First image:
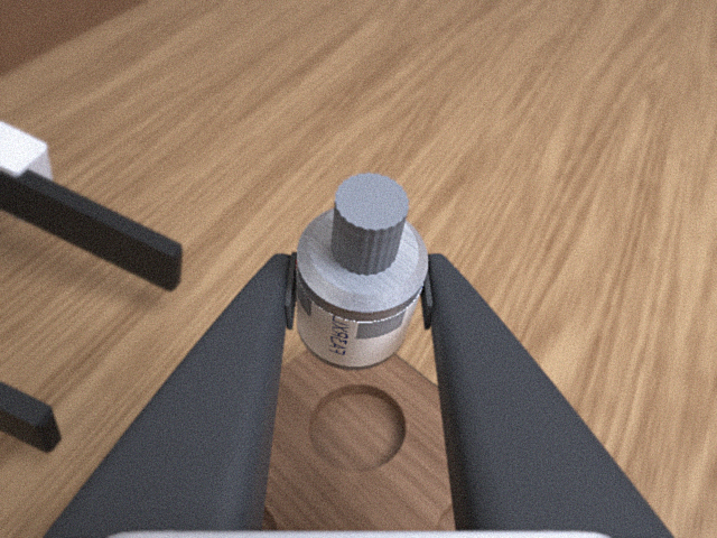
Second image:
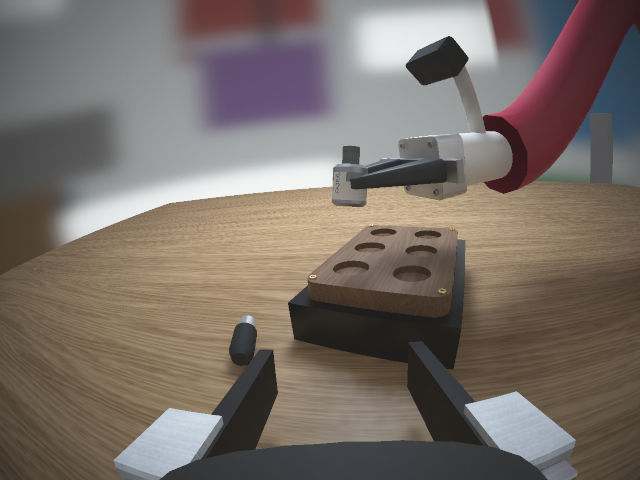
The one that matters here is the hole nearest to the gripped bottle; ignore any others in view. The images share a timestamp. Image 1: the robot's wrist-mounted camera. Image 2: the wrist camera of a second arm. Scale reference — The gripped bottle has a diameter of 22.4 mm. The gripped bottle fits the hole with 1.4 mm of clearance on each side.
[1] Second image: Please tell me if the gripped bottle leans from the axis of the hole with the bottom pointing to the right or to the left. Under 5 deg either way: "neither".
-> left
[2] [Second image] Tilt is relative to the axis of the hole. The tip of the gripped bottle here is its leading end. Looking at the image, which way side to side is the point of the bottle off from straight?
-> Left
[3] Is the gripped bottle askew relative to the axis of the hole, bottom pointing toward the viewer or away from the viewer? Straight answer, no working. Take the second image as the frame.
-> toward
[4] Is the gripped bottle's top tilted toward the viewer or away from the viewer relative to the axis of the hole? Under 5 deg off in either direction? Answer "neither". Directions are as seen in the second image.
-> away
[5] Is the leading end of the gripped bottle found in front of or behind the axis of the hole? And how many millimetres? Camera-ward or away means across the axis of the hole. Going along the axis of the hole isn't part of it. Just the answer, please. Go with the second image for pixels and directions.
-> 0 mm
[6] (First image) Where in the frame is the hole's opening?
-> x=357, y=425
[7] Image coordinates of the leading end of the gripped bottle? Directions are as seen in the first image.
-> x=351, y=323
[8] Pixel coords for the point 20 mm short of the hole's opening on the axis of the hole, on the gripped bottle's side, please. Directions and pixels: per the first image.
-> x=355, y=381
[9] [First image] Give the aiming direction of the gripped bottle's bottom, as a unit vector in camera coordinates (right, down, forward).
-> [-0.09, 0.56, 0.82]
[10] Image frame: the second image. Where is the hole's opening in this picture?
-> x=351, y=267
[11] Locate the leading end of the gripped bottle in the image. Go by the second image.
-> x=348, y=206
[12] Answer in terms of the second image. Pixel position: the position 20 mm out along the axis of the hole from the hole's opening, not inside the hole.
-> x=349, y=240
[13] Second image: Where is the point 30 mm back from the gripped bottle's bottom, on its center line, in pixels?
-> x=350, y=160
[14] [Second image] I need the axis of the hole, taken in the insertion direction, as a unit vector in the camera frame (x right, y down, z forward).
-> [0.10, 0.95, 0.29]
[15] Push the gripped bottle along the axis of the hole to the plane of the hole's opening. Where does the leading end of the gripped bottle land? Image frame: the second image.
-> x=353, y=267
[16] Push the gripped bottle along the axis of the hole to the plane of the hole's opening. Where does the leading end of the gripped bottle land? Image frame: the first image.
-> x=355, y=430
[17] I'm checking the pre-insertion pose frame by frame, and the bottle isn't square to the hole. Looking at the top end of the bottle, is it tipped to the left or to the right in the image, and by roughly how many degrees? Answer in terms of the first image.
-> To the right, about 5.9°
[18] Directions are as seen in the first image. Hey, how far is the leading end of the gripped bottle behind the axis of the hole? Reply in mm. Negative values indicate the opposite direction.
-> -1
